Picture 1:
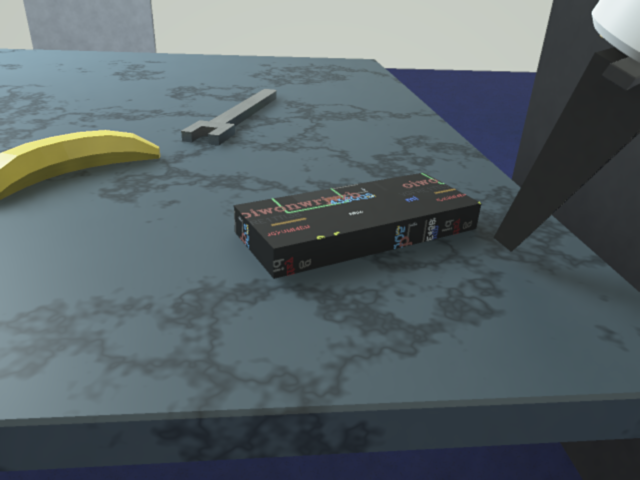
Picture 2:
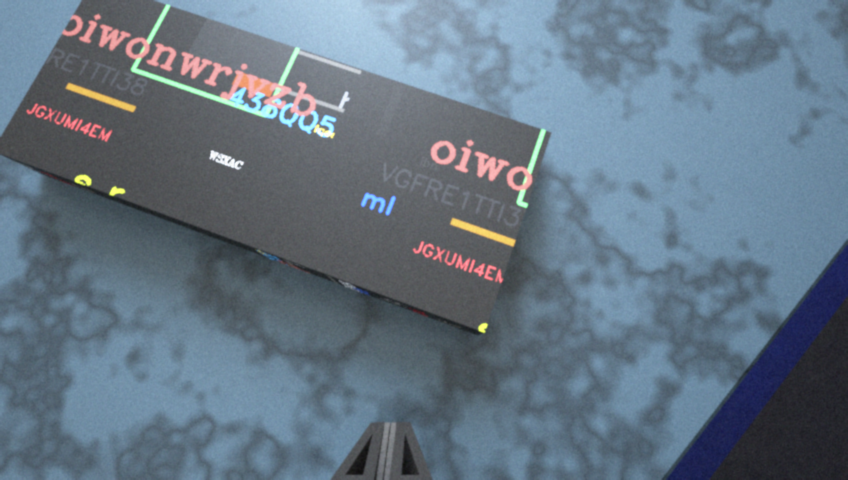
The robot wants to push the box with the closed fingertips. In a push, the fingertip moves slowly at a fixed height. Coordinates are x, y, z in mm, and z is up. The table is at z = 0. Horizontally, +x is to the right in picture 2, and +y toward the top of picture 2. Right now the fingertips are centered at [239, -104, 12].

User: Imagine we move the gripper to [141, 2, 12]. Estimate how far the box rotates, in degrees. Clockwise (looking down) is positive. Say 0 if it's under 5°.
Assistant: 17

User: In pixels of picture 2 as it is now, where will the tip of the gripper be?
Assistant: [101, 108]

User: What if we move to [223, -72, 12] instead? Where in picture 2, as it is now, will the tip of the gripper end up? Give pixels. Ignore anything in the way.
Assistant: [340, 332]
